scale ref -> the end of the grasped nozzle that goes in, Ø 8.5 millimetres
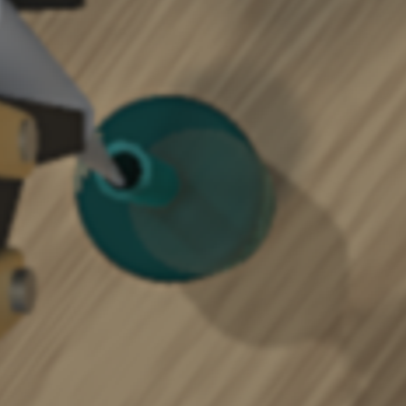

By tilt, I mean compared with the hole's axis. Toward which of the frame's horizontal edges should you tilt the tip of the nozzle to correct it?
Toward the top edge

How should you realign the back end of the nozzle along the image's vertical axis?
Tilt it down

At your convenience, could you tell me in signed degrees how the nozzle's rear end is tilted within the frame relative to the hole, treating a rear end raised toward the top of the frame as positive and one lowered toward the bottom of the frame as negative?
+9.7°

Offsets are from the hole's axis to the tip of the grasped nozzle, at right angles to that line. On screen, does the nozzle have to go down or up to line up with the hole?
Up

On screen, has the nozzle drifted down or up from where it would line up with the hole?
Down

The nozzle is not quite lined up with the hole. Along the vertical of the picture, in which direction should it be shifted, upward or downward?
Upward
